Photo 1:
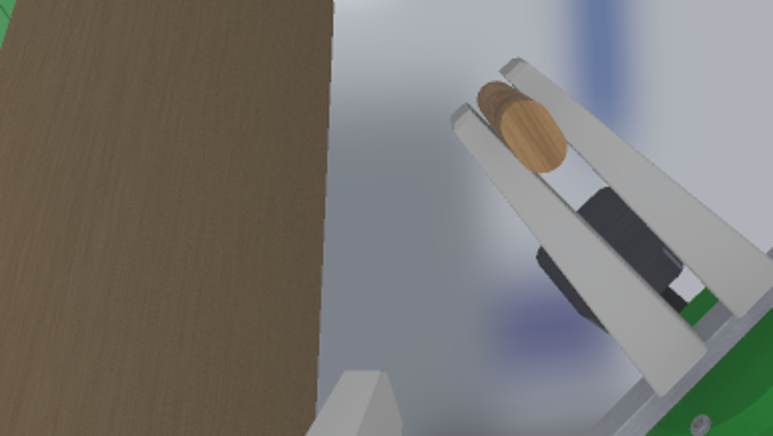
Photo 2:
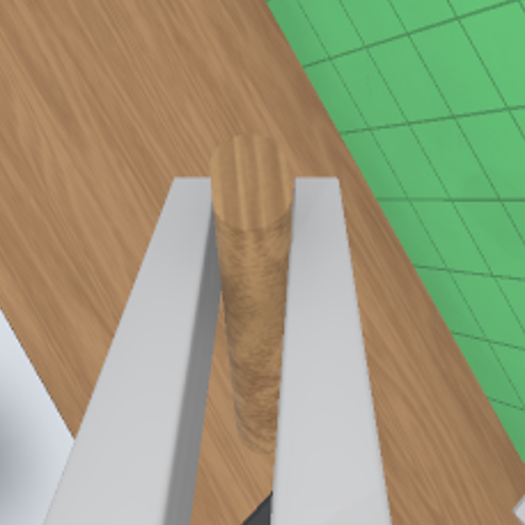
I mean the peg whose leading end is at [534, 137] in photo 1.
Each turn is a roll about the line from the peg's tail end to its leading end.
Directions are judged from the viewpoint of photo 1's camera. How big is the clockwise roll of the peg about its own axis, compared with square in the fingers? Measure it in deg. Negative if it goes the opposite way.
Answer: 11
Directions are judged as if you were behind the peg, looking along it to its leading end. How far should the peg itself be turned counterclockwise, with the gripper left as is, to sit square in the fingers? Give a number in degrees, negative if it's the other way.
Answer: -11
